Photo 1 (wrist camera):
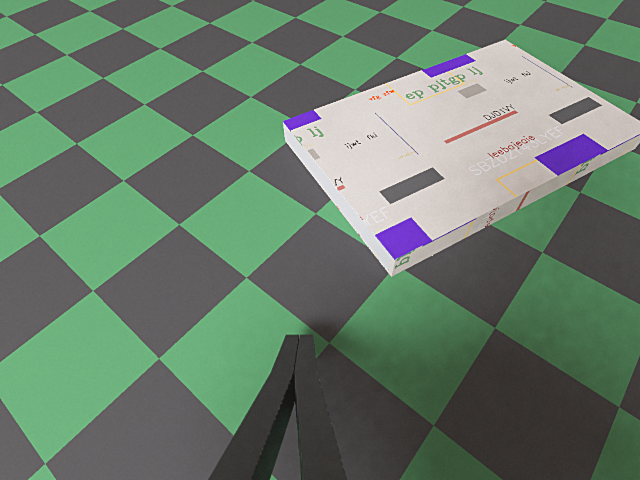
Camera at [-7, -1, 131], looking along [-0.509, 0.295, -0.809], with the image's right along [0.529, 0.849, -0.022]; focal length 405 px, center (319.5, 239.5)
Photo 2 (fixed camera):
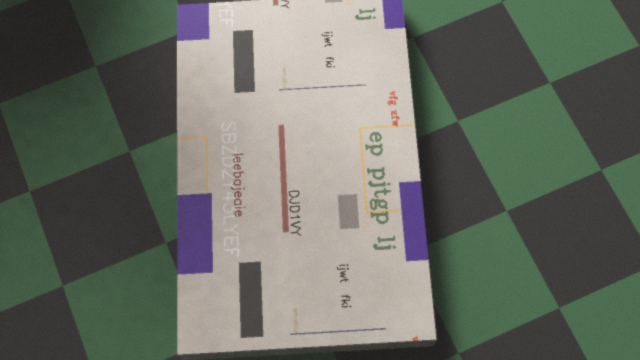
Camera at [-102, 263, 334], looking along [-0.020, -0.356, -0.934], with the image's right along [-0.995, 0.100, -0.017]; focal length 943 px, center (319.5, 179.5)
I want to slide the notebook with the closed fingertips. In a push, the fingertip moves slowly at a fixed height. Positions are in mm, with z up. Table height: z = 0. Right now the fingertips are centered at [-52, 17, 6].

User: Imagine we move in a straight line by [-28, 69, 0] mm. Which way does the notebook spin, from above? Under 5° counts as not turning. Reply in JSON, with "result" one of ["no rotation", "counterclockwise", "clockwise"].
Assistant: {"result": "no rotation"}

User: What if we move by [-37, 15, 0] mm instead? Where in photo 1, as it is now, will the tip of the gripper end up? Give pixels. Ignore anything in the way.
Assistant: [285, 248]

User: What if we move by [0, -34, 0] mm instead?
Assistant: [201, 407]
